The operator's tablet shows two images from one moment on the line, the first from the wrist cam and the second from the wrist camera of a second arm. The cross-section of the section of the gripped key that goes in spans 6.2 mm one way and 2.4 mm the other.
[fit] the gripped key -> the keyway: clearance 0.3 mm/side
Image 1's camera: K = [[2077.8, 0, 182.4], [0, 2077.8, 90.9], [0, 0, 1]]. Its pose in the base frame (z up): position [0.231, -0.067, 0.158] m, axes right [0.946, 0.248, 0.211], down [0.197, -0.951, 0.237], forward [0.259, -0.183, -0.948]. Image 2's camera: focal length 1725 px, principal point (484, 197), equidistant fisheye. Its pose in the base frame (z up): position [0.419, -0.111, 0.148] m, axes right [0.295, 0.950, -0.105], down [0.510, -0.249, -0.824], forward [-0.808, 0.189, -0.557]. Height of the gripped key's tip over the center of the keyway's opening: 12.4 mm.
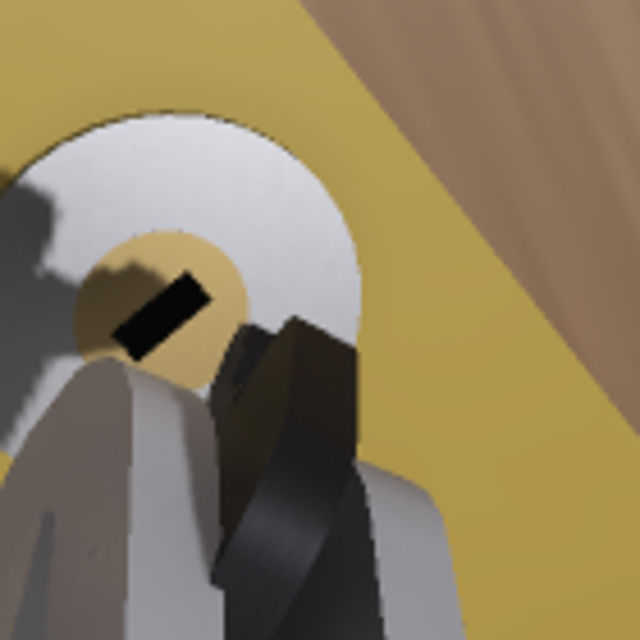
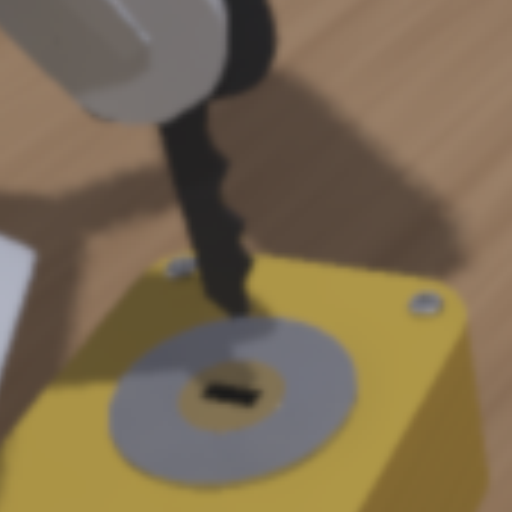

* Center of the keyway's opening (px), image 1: (161, 316)
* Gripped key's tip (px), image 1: (251, 342)
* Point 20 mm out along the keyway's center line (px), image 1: (229, 431)
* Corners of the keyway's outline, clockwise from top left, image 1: (109, 333), (187, 269), (213, 299), (136, 363)
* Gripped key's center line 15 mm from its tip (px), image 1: (237, 427)
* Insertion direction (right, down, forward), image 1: [-0.21, -0.24, 0.95]
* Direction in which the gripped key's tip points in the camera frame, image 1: [0.08, -0.20, 0.98]
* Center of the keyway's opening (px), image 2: (231, 395)
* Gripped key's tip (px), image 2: (242, 312)
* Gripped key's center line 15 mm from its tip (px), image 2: (205, 180)
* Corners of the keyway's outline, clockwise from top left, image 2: (210, 381), (264, 391), (252, 408), (198, 398)
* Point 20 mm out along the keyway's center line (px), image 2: (194, 249)
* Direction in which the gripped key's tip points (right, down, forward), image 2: [0.21, 0.93, 0.30]
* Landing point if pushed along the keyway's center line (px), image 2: (263, 401)
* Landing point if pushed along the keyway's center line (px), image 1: (207, 278)
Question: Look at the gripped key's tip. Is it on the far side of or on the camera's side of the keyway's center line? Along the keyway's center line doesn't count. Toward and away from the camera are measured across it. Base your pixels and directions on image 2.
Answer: Camera's side
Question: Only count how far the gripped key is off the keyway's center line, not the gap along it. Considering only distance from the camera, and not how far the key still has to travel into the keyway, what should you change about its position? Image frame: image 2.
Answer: Move it farther from the camera
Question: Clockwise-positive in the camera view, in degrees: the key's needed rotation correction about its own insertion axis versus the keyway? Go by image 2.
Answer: 25°
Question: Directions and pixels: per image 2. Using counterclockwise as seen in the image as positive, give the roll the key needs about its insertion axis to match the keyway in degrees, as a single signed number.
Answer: -25
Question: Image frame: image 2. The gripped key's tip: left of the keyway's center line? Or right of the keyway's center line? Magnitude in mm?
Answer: 3 mm right
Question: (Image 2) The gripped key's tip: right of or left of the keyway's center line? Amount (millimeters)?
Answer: 3 mm right
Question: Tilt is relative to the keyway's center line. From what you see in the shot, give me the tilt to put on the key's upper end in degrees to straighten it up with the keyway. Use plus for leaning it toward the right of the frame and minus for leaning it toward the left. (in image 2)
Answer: 2°
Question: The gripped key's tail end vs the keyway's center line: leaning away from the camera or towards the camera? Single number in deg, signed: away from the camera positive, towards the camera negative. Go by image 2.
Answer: 17
